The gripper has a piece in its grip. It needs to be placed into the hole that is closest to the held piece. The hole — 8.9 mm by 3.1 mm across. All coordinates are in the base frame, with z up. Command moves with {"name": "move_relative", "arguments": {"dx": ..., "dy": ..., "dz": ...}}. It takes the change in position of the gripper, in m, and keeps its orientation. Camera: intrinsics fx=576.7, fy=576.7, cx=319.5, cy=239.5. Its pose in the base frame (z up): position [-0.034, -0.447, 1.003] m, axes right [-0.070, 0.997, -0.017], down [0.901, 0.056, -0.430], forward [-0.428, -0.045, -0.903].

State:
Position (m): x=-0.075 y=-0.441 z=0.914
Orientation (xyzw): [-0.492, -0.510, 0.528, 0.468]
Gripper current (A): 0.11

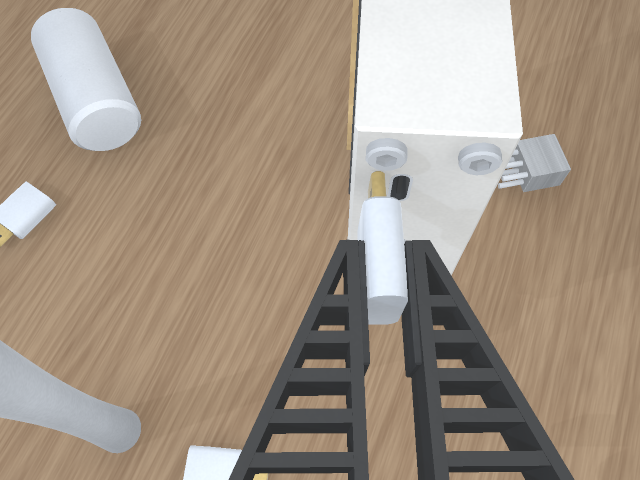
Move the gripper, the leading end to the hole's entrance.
{"name": "move_relative", "arguments": {"dx": 0.000, "dy": 0.005, "dz": -0.002}}
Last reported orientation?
[-0.492, -0.510, 0.528, 0.468]
